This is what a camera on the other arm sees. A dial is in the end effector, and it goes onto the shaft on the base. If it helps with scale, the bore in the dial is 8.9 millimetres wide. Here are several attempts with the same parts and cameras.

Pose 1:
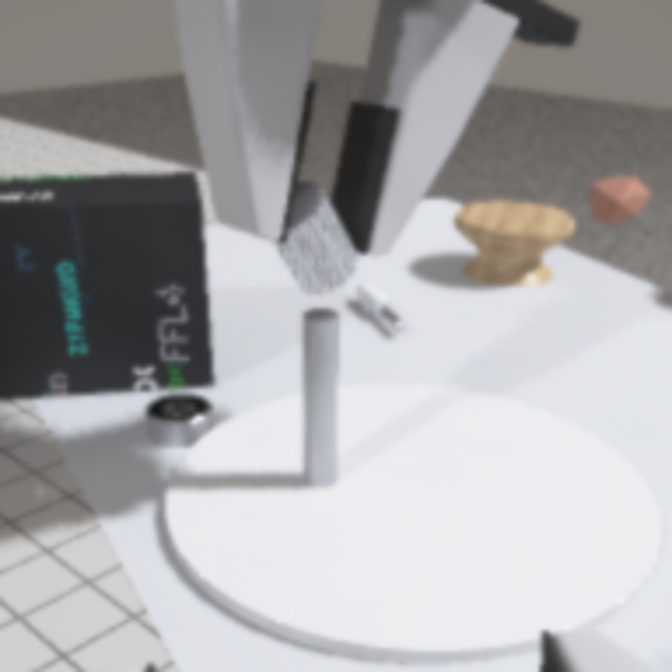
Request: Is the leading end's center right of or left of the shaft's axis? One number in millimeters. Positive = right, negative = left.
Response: 1.6
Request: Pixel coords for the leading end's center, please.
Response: (328, 270)

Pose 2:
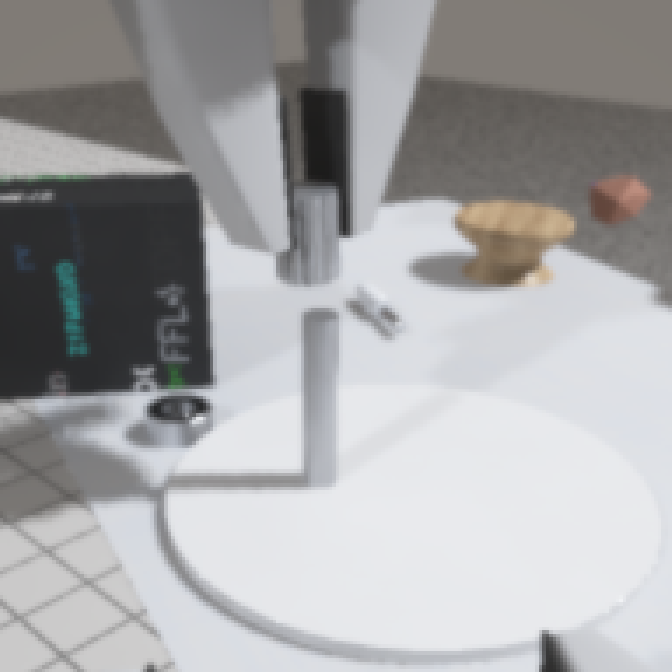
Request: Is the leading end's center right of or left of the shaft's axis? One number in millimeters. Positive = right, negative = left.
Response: -2.7
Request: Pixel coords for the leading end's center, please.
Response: (309, 274)

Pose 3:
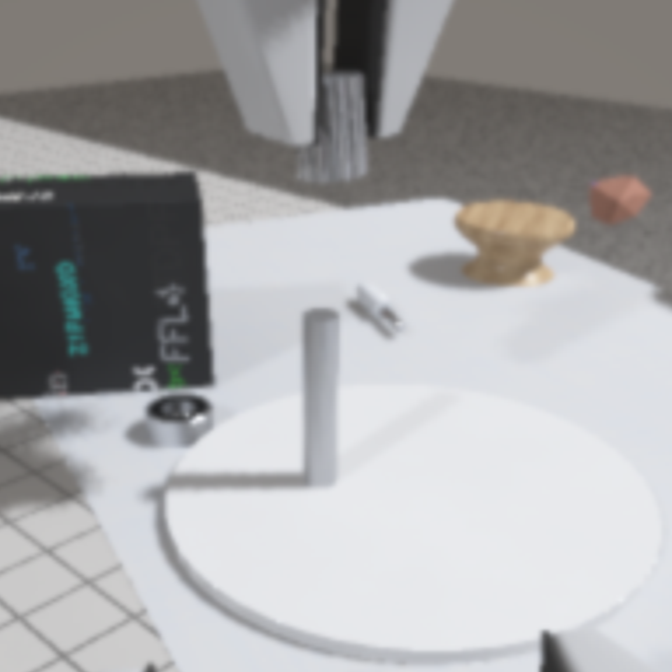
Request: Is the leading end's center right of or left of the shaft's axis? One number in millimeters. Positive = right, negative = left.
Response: 2.7
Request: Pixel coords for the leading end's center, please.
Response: (334, 174)

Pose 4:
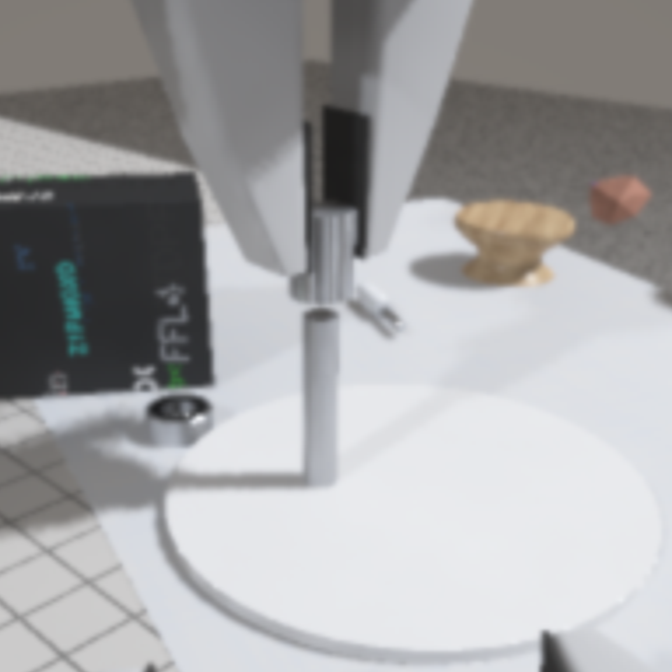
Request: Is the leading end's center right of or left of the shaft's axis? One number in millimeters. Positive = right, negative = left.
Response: 0.0
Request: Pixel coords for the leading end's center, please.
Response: (320, 294)

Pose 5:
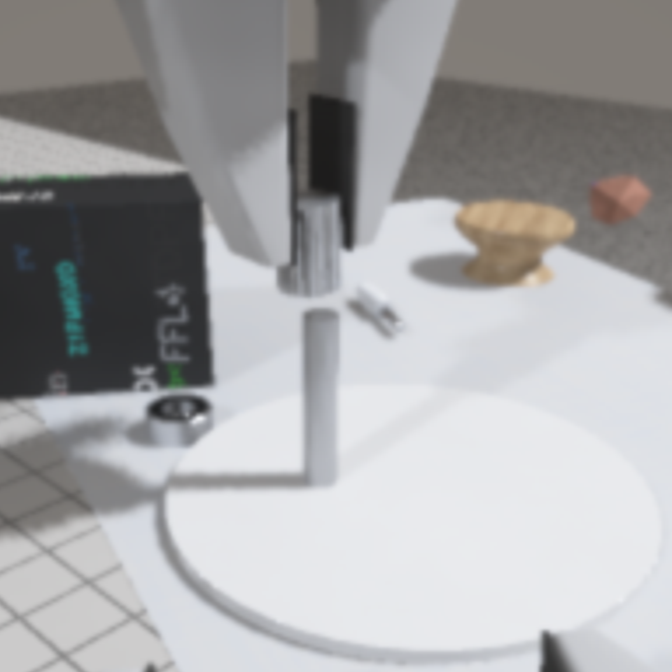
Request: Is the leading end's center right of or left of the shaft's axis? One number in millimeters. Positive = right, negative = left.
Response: -2.5
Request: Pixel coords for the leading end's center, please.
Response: (309, 285)

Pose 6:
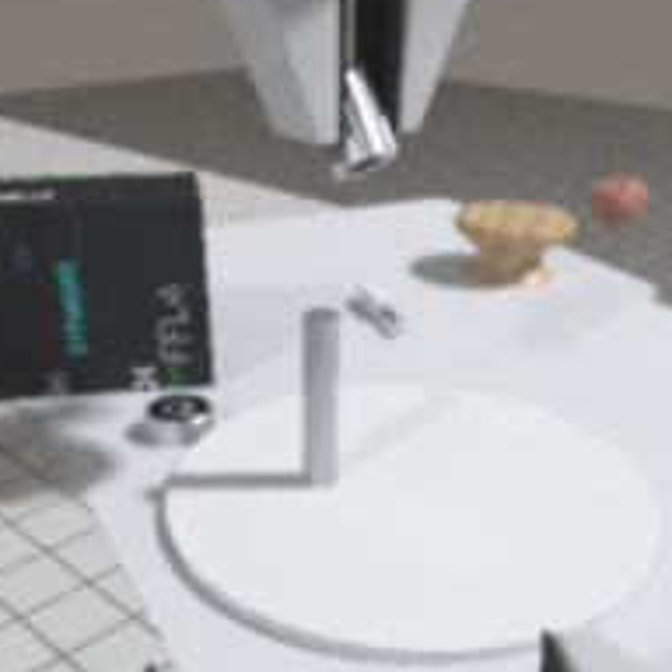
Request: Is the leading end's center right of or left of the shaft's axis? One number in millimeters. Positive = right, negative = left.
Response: 9.2
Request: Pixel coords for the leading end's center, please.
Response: (364, 165)

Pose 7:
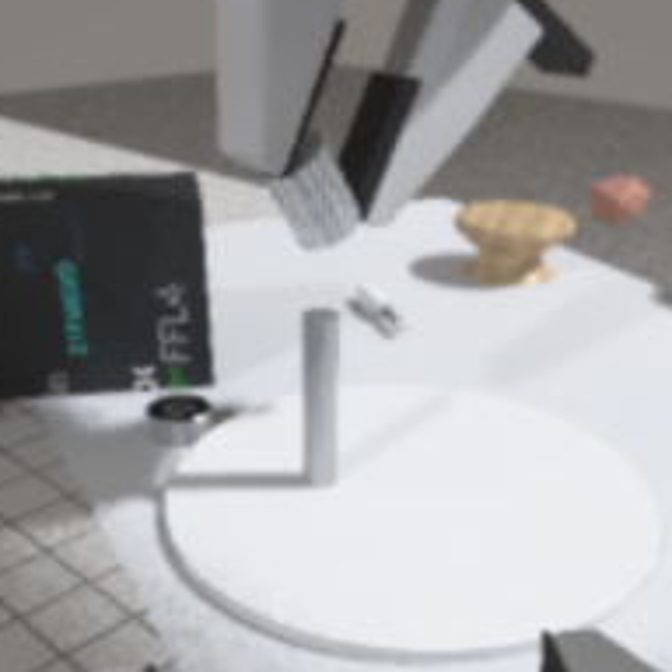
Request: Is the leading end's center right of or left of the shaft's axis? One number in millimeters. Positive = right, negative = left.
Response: 1.7
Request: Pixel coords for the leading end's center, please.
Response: (328, 227)

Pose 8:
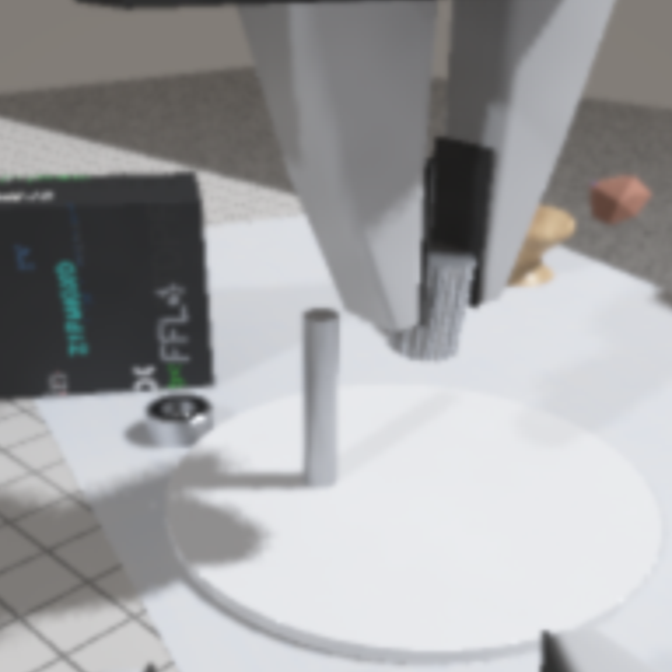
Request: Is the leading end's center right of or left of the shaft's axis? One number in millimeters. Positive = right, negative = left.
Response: 22.0
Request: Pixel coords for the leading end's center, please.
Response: (421, 345)
